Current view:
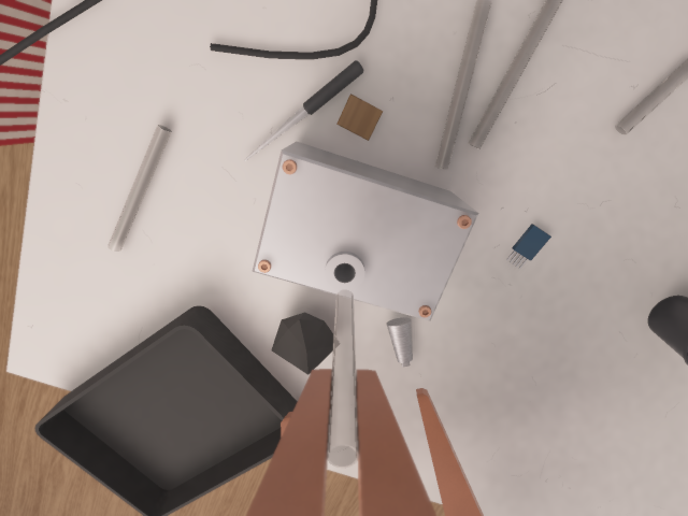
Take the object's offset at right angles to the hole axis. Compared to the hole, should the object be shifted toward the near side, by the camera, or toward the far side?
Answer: Toward the near side, 3.6 mm.

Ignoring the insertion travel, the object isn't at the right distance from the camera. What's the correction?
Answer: Bring it closer to the camera.
